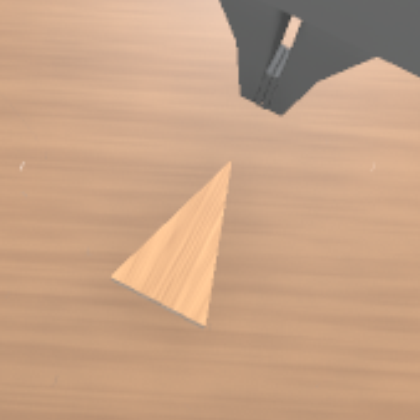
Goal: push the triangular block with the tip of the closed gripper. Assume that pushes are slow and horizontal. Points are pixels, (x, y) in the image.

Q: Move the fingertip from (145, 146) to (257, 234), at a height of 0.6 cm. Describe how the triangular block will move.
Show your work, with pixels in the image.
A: In the image, it goes mostly right.
The center of mass is at (182, 256).
The push's line passes above the center of mass.
Pushing right, above the center of mass, turns it clockwise.
Answer: It slides, and turns clockwise by about 55° (seen from above).
